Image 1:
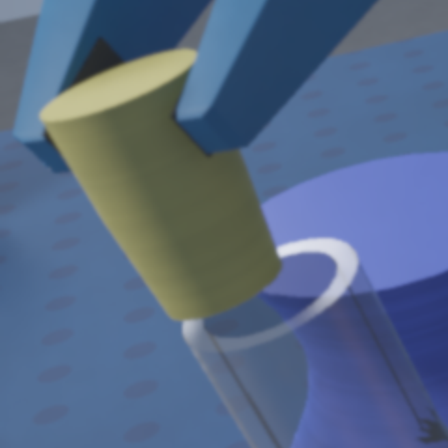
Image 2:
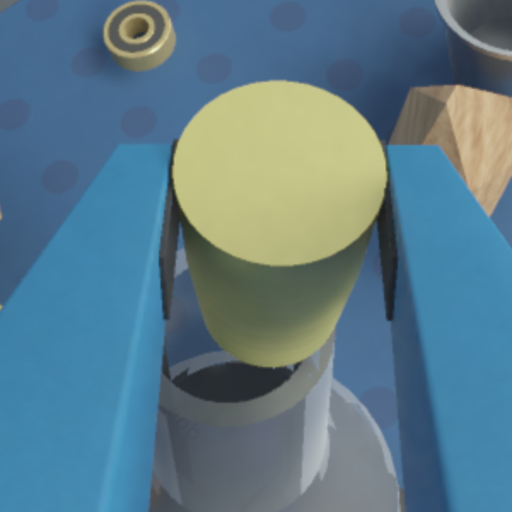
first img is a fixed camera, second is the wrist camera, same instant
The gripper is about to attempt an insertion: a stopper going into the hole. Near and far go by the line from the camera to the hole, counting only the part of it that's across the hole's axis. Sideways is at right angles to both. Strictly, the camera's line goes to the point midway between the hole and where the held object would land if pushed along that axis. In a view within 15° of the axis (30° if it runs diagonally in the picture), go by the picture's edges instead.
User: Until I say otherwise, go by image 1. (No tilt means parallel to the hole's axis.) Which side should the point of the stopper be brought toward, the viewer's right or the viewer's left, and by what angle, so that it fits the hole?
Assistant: The viewer's right, 2°
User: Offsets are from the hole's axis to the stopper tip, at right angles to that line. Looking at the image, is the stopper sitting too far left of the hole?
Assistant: Yes
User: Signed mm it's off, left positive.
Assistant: 6 mm
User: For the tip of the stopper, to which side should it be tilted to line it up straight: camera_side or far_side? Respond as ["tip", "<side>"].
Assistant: ["tip", "far_side"]
